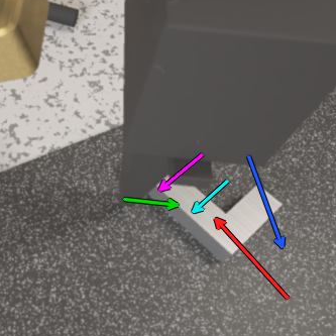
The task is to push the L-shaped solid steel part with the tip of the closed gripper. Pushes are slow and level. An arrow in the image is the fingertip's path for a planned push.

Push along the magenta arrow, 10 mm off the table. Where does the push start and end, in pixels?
From (201, 155) to (160, 189)

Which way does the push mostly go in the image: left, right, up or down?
left

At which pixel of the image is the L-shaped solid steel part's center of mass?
(201, 205)

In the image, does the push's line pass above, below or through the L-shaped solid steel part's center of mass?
Above it

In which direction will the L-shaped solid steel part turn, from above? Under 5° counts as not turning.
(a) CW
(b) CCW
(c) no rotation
b
